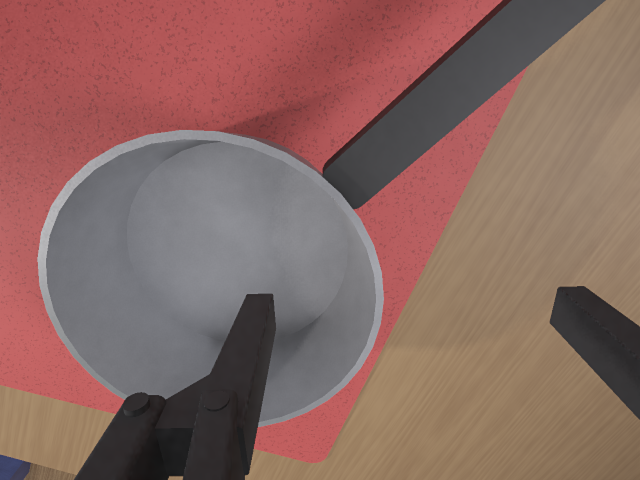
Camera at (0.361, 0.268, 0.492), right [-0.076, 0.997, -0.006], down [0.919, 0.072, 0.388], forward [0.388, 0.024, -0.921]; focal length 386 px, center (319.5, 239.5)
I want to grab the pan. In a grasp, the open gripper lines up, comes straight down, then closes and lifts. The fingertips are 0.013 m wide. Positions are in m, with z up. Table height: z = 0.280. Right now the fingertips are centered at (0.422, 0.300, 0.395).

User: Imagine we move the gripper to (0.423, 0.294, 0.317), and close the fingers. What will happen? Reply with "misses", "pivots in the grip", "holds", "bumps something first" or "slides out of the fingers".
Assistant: pivots in the grip

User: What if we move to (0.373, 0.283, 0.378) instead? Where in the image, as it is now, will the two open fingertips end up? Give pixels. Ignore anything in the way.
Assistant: (226, 130) and (515, 121)

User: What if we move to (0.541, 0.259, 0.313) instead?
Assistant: (216, 396) and (350, 394)

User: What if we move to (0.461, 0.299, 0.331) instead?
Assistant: (284, 306) and (453, 302)

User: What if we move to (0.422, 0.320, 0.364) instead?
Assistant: (337, 269) and (559, 263)

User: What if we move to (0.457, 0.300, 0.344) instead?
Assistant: (285, 314) and (466, 310)

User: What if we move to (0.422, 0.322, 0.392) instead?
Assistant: (348, 312) and (620, 305)

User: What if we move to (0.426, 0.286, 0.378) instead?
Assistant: (238, 289) and (480, 283)
